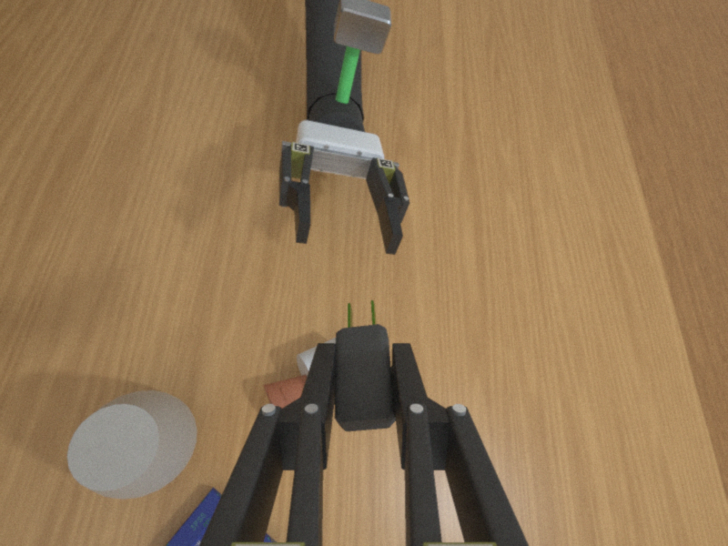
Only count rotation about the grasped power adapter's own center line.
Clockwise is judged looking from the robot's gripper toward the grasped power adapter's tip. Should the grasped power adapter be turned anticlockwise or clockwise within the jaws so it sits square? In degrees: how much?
9° clockwise
